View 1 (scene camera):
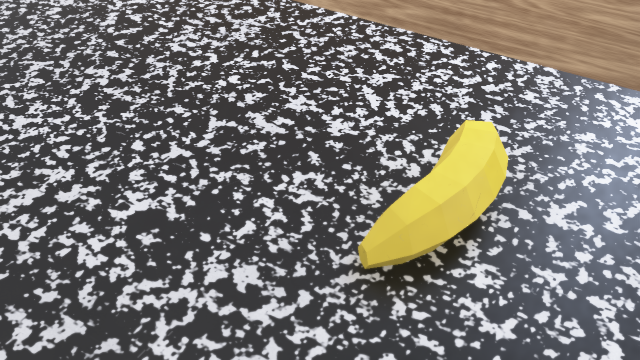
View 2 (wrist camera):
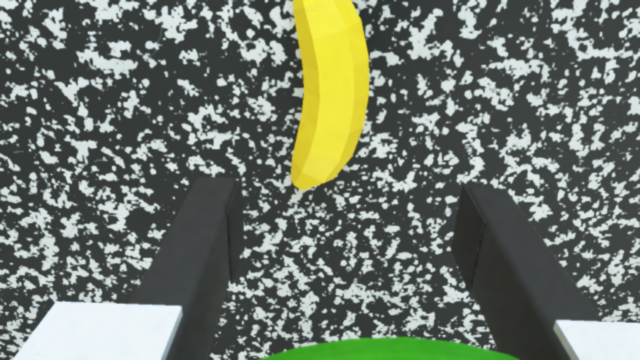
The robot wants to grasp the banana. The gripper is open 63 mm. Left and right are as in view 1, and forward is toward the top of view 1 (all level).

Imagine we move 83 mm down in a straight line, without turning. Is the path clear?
Yes
